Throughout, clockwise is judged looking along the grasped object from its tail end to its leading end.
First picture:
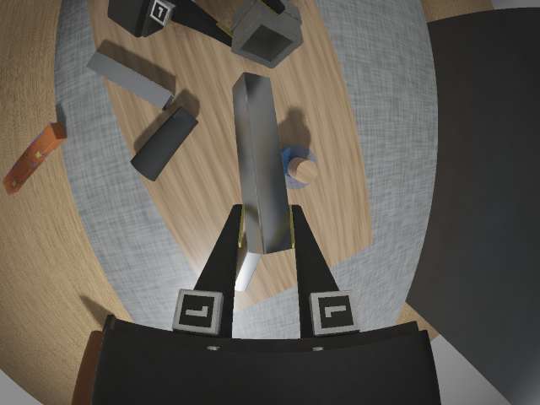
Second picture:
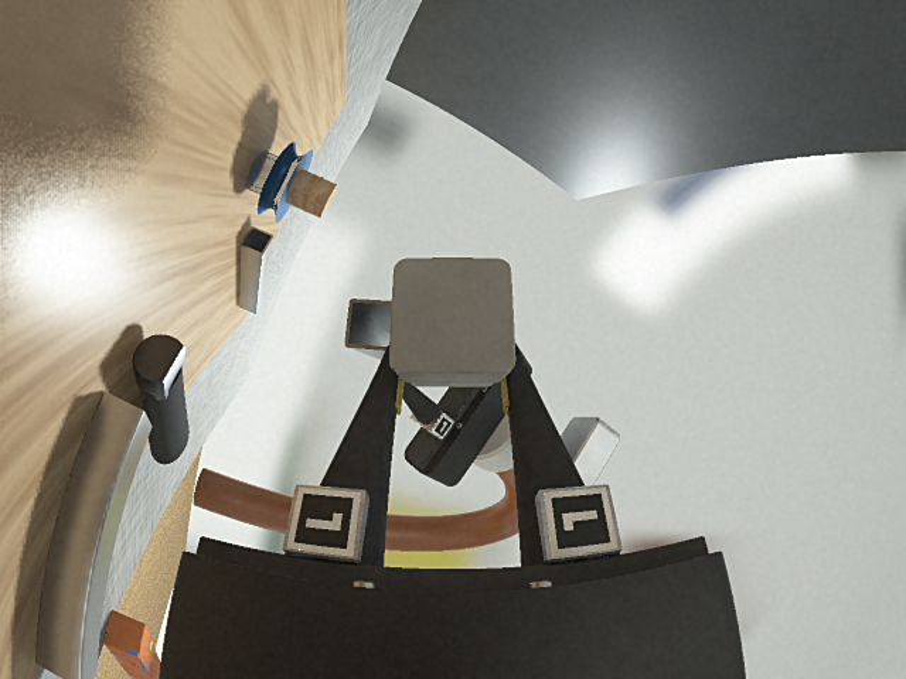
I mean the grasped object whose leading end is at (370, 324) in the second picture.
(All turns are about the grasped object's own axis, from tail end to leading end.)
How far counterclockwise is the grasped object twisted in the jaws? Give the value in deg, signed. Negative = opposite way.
-31

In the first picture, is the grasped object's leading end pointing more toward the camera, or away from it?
Away
